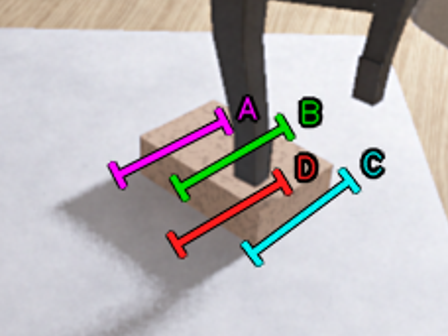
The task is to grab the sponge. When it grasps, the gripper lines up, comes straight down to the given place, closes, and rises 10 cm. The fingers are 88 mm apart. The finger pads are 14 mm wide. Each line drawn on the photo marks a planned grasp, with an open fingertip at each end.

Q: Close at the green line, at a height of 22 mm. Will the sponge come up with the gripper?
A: Yes
